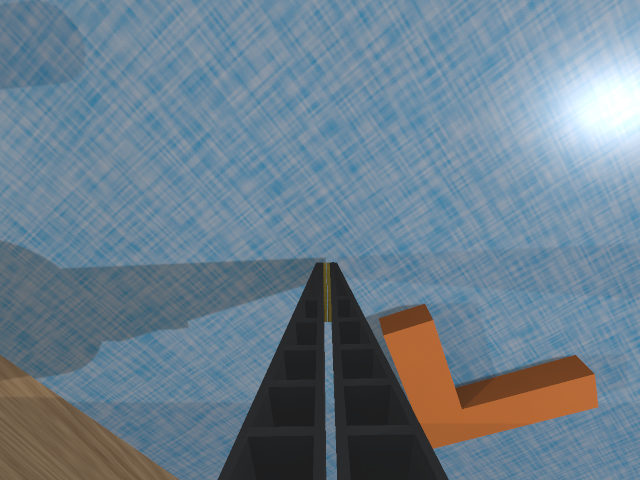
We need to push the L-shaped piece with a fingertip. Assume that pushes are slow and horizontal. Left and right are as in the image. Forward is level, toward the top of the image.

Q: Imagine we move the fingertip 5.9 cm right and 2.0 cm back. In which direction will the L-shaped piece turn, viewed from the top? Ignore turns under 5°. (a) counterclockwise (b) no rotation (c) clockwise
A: c

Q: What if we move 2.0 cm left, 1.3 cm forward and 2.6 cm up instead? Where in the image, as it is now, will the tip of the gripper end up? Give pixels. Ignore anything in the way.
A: [264, 274]

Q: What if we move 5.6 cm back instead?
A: [326, 377]
